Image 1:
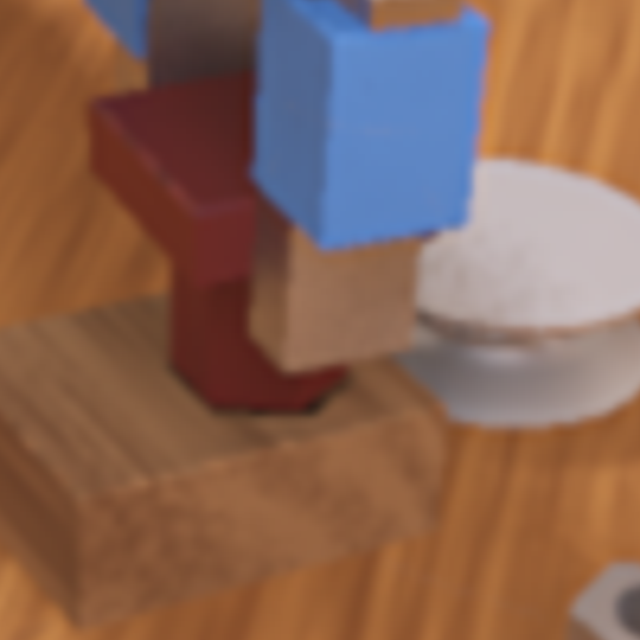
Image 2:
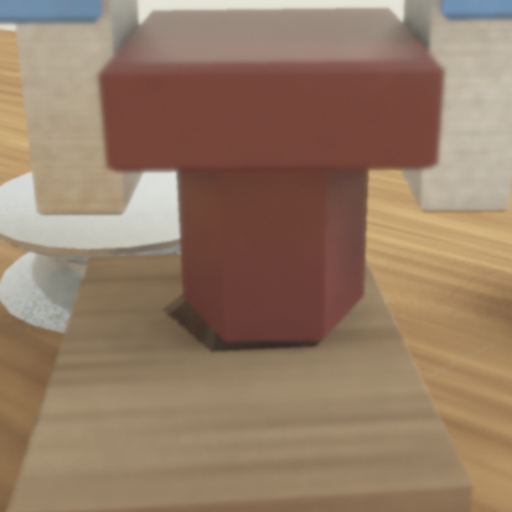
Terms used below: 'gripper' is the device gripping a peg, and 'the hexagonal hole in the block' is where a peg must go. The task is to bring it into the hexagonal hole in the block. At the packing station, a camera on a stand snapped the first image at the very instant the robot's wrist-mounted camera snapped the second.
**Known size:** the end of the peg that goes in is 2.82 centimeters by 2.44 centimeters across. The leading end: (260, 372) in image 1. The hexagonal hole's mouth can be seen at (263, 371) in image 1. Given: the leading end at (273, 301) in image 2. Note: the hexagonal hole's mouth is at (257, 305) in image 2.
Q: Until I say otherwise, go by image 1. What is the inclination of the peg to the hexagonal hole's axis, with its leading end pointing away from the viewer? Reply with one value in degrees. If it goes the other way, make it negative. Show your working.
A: If it were straight, the peg would be seen about 59° from end-on
It's seen about 59° from end-on
Its tail end leans 59 - 59 = 0°
Answer: 0

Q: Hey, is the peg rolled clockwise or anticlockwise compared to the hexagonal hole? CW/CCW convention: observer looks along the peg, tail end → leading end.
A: Clockwise

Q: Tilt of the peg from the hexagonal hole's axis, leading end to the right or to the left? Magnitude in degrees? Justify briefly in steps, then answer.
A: Leading end at (260, 372)
10 mm back along its center line: (260, 317)
If it were straight, that would be at (263, 317)
The difference has a component of 2.4 px to the left
At about 6.47 px/mm, that's 2.4 / 6.47 = 0.4 mm
Its tail end leans asin(0.4 / 10) = 2° that way, so its leading end points to the right
Answer: 2° right

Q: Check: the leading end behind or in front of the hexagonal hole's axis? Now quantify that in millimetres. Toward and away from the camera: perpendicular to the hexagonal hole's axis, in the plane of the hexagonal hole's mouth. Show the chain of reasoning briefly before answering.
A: Image 1: leading end at (260, 372), hexagonal hole at (263, 371)
Image 2: leading end at (273, 301), hexagonal hole at (257, 305)
Let g be the gap along the axis, d the offset away from image 1's camera, and s the offset to the right in image 1
s ≈ -0.5 mm
In image 1 it looks -0.1 mm out along the axis: 0.86 g + 0.51 d = -0.1
In image 2 it looks 2.5 mm across the axis (right is positive): -0.88 d + 0.47 s = 2.5
Solving: g = 1.7 mm, d = -3.1 mm
Answer: 3.1 mm in front
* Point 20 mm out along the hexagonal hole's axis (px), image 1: (268, 260)
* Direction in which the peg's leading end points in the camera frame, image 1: [-0.08, 0.80, 0.59]
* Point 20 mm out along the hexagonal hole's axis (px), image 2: (256, 187)
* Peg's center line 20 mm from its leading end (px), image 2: (272, 182)
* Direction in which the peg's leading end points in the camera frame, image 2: [0.01, 0.93, 0.36]
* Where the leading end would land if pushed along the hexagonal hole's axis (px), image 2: (273, 311)
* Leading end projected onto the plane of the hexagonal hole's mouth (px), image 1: (259, 381)

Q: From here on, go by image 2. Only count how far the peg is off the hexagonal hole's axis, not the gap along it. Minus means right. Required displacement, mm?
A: 2.5 mm

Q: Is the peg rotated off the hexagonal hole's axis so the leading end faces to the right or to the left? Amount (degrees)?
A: 0°
